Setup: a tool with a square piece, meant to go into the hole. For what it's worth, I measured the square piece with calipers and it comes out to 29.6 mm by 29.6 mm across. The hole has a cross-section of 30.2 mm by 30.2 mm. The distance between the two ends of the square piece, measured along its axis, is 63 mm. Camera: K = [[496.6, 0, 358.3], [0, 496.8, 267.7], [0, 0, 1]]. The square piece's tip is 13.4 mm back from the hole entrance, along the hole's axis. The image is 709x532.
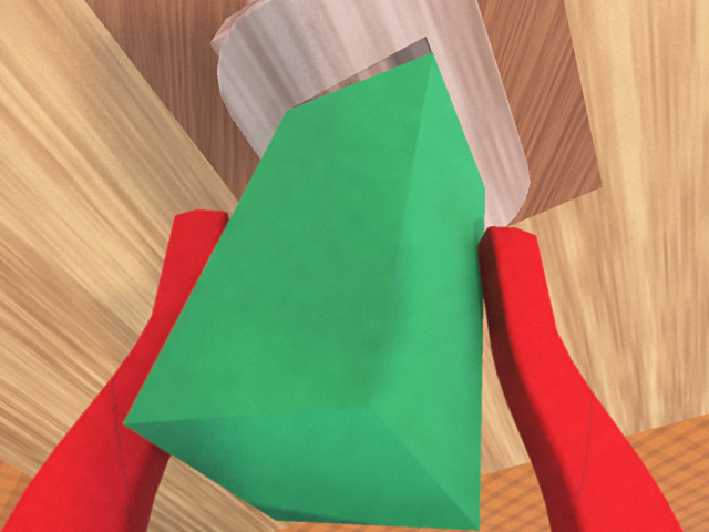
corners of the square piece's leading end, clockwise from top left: (286, 110), (433, 52), (485, 188), (356, 221)
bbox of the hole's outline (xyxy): [292, 36, 474, 214]
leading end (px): (388, 150)

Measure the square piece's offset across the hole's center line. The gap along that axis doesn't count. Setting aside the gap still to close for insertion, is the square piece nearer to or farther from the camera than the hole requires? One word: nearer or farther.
nearer

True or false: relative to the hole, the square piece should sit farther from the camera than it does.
True
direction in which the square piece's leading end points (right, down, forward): [0.18, -0.73, 0.66]
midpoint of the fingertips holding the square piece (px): (358, 229)

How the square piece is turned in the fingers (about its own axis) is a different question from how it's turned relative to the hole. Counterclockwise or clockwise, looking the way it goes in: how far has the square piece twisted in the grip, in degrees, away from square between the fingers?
counterclockwise, 32.4 degrees

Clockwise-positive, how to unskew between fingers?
+32.4°
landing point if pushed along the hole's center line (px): (381, 123)

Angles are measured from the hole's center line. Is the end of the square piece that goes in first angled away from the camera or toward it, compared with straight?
toward

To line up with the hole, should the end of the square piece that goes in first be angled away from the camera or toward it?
away
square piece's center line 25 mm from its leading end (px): (367, 239)

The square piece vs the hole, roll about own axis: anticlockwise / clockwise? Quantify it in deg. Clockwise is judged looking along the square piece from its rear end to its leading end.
0.2° clockwise
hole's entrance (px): (387, 135)
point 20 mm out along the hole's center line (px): (399, 179)

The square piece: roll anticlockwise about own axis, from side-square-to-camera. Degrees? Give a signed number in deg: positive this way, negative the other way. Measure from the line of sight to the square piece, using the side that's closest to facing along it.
+35.8

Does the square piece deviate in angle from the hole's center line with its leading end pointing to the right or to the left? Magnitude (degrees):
15.8° right

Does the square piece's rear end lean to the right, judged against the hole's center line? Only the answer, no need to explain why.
no
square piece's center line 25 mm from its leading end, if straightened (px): (405, 220)
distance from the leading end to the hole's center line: 3 mm
